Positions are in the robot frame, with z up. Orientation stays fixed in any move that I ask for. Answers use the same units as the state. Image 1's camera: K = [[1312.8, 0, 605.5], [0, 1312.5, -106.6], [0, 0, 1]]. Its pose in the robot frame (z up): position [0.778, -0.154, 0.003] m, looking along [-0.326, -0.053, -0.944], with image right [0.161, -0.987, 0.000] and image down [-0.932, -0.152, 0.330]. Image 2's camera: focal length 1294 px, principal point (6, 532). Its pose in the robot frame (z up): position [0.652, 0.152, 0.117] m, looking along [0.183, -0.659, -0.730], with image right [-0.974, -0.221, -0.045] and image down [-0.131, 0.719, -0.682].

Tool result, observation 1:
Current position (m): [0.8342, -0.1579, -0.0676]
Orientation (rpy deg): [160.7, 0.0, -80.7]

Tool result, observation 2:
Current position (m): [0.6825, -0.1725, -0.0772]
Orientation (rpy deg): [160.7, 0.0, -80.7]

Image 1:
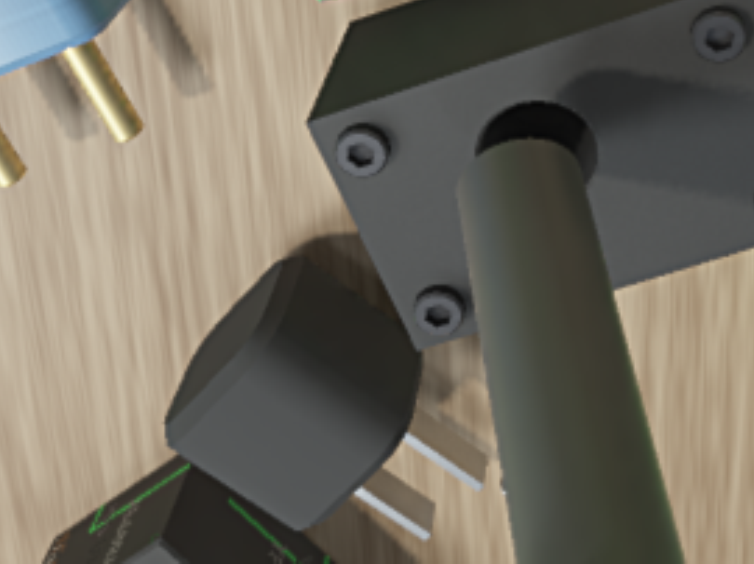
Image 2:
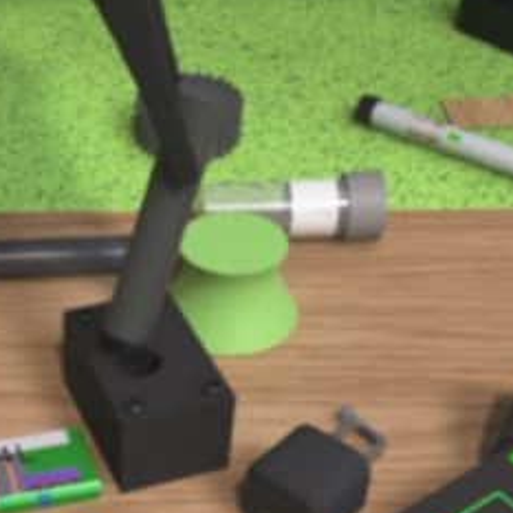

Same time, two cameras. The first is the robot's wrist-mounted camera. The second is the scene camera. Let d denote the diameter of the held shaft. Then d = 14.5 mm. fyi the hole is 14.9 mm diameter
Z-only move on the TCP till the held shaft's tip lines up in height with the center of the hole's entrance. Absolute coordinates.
[0.6825, -0.1725, -0.0899]

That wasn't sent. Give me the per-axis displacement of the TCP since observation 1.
[-0.1517, -0.0146, -0.0096]

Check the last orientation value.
[160.7, 0.0, -80.7]

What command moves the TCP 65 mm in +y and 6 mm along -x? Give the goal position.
[0.6765, -0.1075, -0.0772]
